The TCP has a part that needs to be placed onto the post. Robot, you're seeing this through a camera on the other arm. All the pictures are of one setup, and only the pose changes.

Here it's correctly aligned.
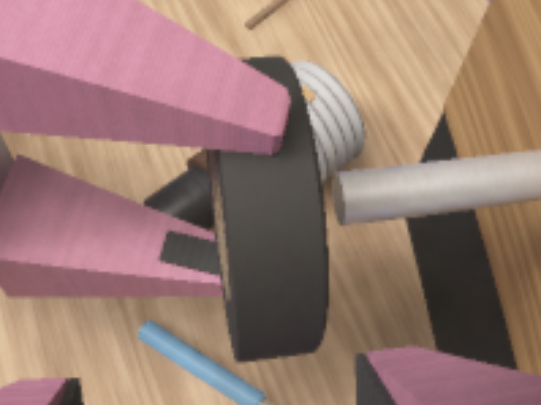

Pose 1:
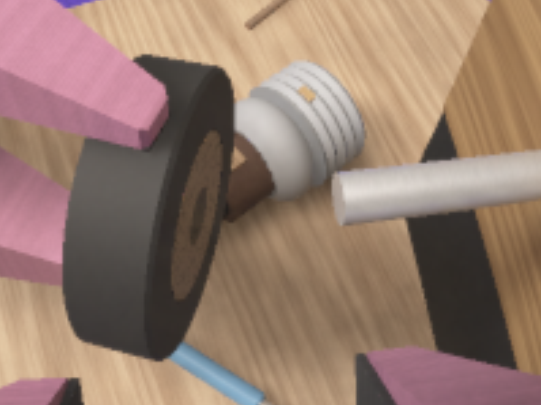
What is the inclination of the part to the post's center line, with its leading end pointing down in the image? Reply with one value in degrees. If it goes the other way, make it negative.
18
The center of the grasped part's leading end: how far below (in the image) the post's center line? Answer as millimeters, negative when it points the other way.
0.2
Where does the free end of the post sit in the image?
(338, 199)
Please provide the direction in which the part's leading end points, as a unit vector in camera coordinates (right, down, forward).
[0.97, 0.19, -0.15]

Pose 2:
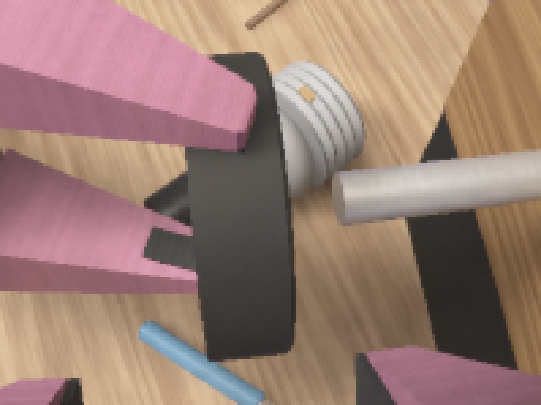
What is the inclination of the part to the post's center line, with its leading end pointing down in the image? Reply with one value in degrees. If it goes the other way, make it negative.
1
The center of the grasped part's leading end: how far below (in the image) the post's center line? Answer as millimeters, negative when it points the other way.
-0.7
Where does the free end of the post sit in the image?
(338, 199)
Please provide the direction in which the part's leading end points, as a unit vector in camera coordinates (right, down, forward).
[0.99, -0.09, 0.05]

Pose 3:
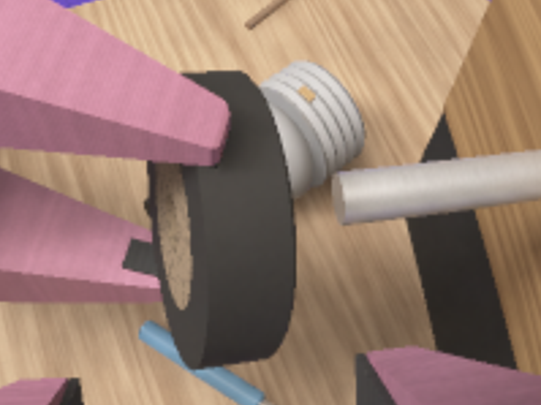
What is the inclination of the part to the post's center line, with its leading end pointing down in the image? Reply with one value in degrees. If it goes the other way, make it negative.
1
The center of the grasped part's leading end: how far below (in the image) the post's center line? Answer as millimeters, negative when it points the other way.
1.0
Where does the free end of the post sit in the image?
(338, 199)
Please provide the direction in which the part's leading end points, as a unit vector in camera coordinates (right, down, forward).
[0.96, -0.08, 0.27]

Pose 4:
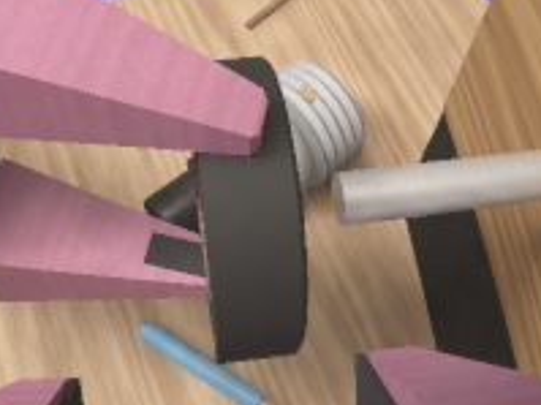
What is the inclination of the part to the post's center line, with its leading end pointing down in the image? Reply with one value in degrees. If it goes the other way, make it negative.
0
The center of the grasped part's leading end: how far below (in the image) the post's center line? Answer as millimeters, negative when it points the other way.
-0.2
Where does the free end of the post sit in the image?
(338, 199)
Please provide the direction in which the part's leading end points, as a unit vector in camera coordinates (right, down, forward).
[0.99, -0.11, 0.08]
